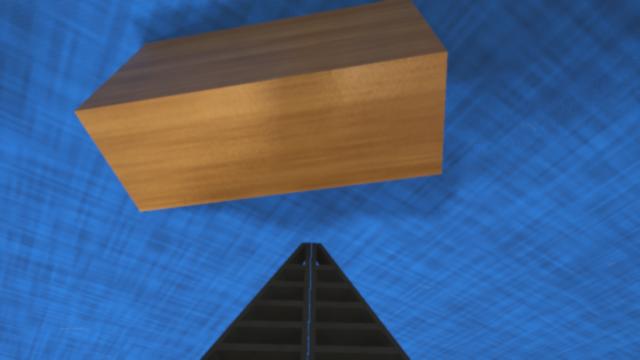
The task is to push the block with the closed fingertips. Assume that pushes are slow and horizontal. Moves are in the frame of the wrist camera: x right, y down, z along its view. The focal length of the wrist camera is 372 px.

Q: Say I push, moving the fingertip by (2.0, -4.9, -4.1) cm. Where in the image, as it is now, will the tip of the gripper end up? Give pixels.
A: (382, 97)

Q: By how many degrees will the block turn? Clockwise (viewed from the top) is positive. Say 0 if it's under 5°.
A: -29
